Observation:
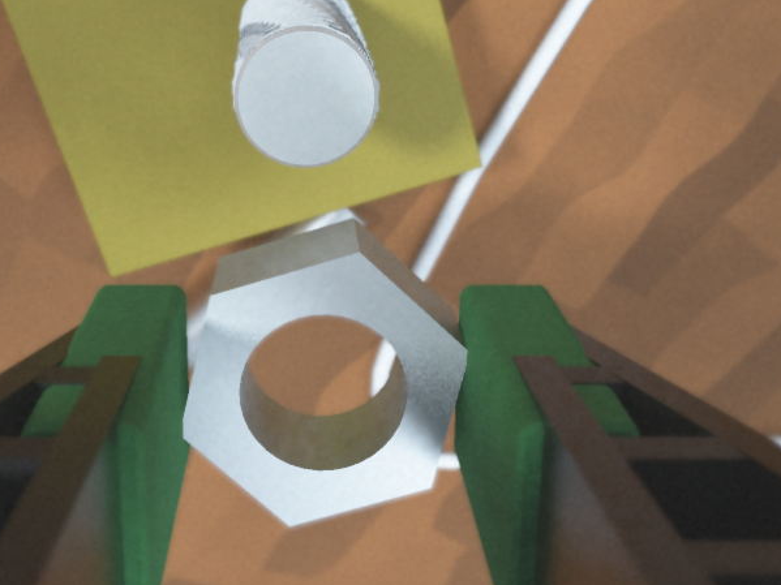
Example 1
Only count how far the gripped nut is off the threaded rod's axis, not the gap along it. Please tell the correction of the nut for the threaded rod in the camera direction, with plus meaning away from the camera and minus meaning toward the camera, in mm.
-26 mm
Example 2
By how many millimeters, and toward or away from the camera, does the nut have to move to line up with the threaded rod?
26 mm toward the camera.
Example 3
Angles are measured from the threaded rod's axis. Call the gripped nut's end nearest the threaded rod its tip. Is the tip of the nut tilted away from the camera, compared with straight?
Yes
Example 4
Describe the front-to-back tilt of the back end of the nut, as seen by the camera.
Leaning toward the camera
